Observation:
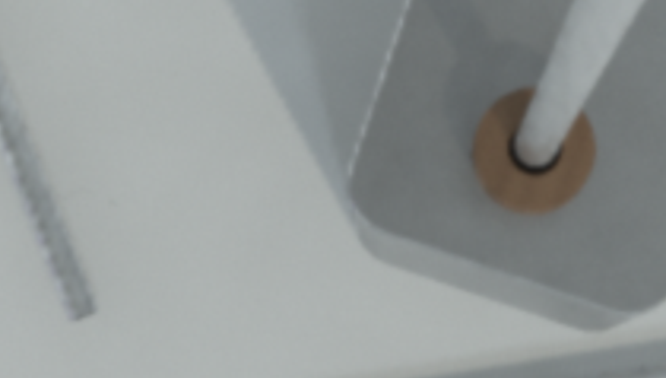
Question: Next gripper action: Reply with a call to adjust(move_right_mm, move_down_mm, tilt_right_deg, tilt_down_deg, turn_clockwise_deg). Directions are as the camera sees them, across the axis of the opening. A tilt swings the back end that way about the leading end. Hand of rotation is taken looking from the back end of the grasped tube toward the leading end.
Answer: adjust(0.1, 0.0, 0, 0, 0)
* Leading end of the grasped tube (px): (535, 145)
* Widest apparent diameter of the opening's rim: 56 px
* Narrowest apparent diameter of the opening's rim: 55 px
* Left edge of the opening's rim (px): (507, 147)
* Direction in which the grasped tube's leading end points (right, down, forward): [-0.06, 0.02, 1.00]

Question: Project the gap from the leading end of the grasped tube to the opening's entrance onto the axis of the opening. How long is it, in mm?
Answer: Unclear from nearly end-on: roughly 0 to 20 mm. A side view would settle it.
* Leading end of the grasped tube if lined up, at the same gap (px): (536, 145)
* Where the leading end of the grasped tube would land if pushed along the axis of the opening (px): (534, 147)
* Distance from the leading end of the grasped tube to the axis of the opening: 0.1 mm
